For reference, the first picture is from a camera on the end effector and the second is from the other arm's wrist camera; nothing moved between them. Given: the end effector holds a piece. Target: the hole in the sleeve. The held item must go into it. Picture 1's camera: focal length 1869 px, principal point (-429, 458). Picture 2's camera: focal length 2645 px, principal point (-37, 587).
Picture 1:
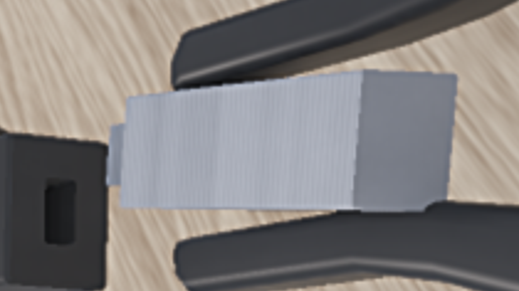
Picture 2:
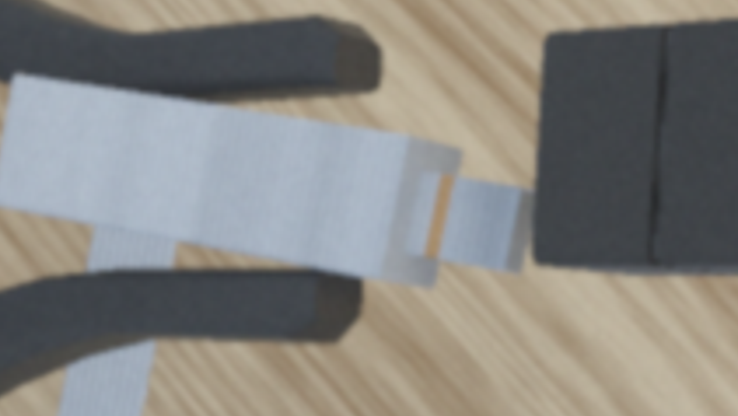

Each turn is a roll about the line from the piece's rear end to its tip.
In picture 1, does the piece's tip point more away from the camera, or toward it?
Away
